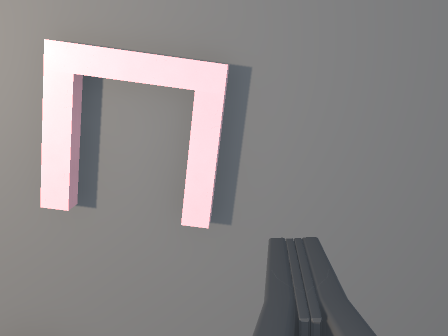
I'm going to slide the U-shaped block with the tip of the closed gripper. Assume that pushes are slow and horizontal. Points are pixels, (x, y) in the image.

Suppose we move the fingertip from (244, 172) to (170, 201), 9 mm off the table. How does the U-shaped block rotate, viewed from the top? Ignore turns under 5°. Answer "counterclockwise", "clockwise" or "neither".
clockwise
